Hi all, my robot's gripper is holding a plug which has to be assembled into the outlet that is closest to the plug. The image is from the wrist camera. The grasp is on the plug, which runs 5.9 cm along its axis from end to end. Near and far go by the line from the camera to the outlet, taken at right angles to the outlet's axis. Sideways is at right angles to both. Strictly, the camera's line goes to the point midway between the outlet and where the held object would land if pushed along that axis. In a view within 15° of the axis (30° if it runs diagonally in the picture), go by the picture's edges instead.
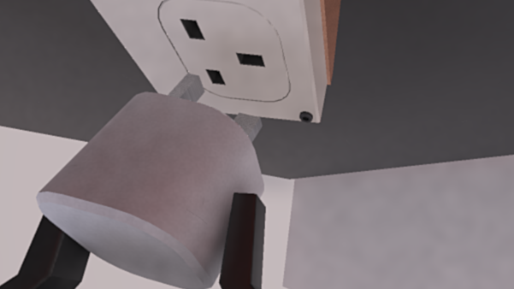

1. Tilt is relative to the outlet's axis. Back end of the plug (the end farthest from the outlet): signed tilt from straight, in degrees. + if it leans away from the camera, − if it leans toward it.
-5.5°
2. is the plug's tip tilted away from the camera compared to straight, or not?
yes
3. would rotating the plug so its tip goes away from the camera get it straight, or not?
no
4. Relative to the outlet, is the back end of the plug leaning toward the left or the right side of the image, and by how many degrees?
Toward the left side, 13.7 degrees
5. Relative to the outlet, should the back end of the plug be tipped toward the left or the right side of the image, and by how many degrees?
Toward the right side, 13.7 degrees
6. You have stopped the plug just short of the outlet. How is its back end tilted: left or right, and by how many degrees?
Left, 13.7°
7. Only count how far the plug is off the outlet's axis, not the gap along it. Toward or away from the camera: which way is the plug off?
Away from the camera
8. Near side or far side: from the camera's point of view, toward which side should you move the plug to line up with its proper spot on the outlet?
Near side
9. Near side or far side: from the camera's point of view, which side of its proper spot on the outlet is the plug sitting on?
Far side
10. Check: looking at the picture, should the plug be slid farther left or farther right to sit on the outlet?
Farther left
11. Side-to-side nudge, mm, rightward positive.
-5.9 mm
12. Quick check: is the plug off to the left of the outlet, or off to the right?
It's off to the right.
